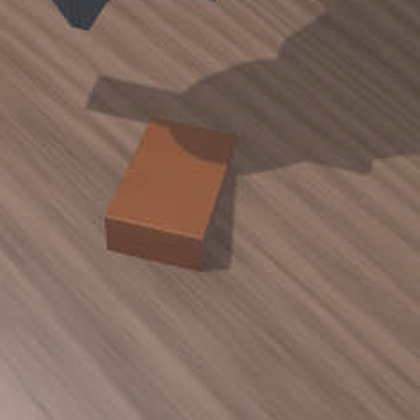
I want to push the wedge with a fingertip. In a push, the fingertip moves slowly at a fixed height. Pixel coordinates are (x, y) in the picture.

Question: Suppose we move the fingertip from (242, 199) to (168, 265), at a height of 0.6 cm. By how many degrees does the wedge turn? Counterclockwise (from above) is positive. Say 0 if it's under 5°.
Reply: -29
